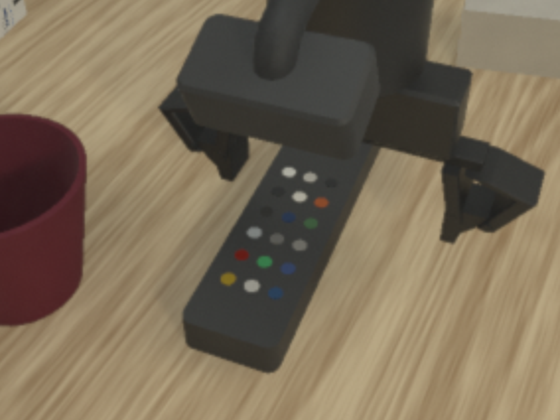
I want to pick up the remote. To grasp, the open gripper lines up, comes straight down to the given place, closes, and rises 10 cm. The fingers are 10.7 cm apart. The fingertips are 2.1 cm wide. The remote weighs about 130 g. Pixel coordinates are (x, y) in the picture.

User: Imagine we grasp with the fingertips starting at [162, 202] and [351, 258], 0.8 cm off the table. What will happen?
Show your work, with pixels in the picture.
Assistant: Way in: clear.
The fingers overlap it by 1.1 cm from their tips.
Width at the pads: 4.9 cm
Once gripped, the pads press on it about 5° from head-on.
Weight: about 130 g
Center of mass: [296, 215], 1.7 cm horizontally from the middle of where it's gripped
The pads can hold that.
Answer: It's held firmly, and lifts cleanly.
